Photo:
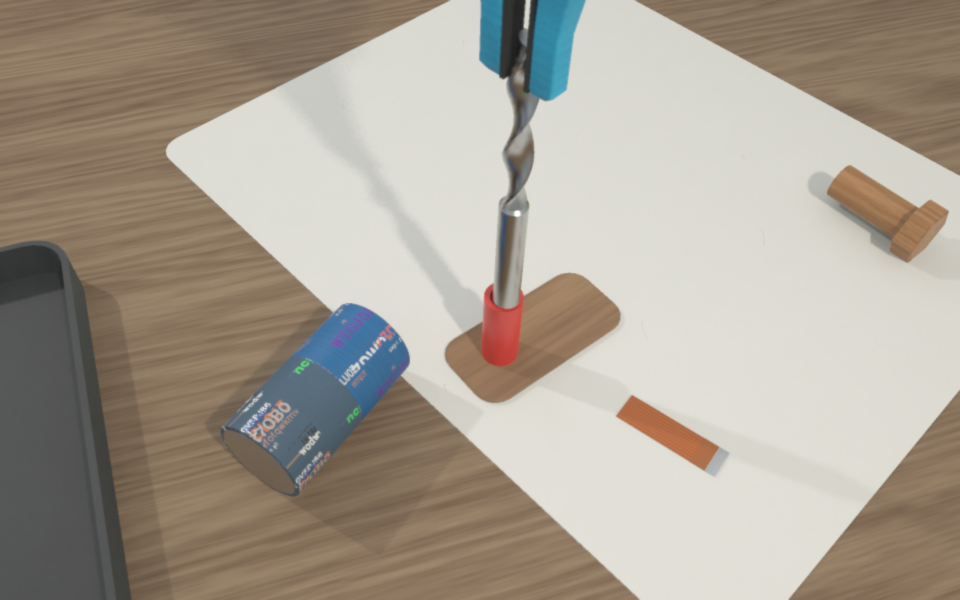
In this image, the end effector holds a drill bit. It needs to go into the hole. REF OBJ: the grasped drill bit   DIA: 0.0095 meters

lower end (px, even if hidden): (506, 299)
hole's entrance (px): (503, 296)
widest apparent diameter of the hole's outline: 28 px
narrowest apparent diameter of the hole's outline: 22 px
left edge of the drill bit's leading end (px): (495, 298)
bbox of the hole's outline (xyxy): [489, 285, 518, 307]
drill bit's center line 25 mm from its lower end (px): (510, 250)
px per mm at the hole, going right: 2.9
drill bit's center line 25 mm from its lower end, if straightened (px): (510, 250)
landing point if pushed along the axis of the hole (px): (506, 302)
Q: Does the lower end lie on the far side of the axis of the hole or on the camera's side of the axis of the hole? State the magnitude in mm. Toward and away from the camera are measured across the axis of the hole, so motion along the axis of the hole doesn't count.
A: 2.5 mm to the camera's side
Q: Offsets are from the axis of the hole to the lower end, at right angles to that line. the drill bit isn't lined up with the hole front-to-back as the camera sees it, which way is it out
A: forward, toward the camera
